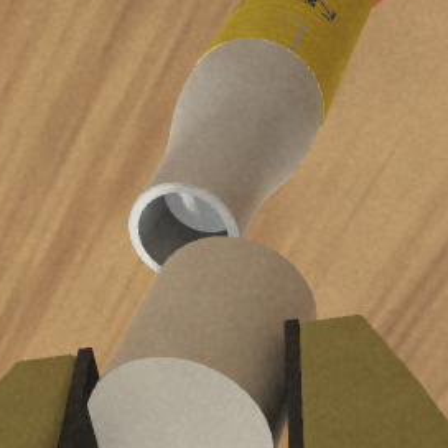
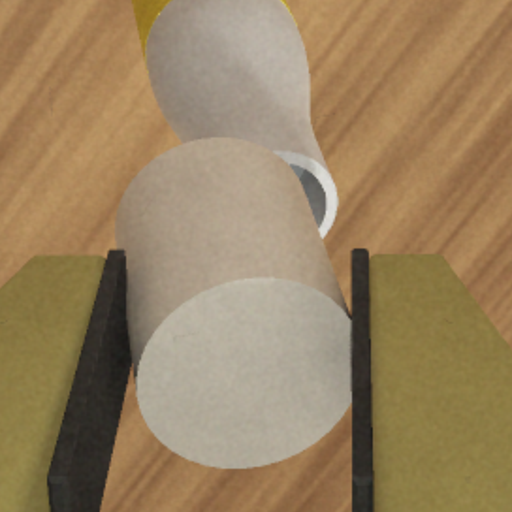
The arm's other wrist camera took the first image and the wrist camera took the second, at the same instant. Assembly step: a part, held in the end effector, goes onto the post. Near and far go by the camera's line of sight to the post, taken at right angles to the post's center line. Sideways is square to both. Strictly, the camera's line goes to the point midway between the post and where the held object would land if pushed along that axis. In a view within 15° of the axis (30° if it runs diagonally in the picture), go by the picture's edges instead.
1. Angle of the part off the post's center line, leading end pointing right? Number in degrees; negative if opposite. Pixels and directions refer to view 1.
0
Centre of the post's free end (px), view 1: (182, 234)
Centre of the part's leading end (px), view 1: (234, 308)
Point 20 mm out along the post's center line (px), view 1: (135, 320)
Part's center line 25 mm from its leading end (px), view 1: (178, 436)
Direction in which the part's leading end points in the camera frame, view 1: [0.22, -0.49, 0.84]
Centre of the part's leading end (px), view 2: (212, 222)
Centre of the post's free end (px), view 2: (275, 209)
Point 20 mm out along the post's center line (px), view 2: (310, 315)
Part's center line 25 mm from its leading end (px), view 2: (250, 373)
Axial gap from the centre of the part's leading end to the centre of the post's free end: 0.9 cm
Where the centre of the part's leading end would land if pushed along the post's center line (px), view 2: (200, 176)
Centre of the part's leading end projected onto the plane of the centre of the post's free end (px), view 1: (252, 269)
